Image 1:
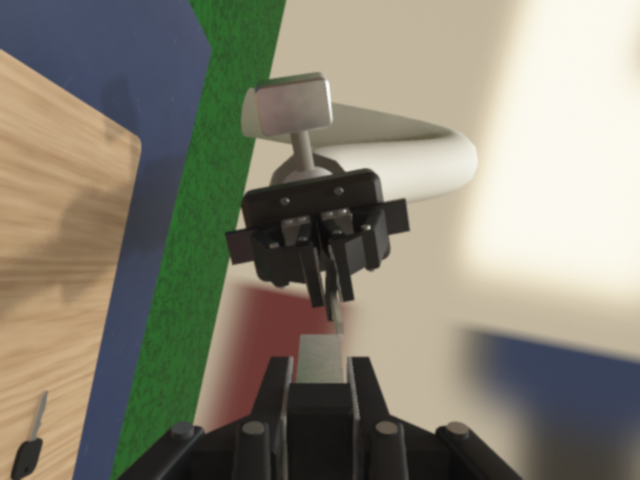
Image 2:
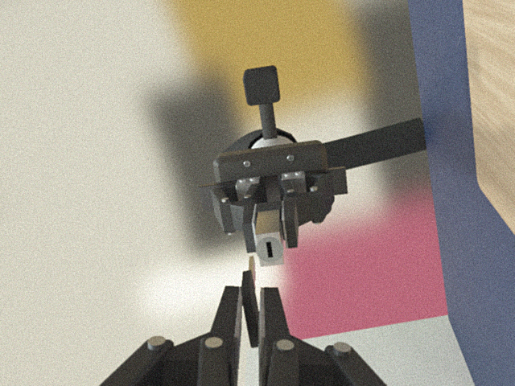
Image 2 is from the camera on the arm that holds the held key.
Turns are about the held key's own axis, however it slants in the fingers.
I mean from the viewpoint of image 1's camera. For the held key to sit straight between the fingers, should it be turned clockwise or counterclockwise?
Counterclockwise
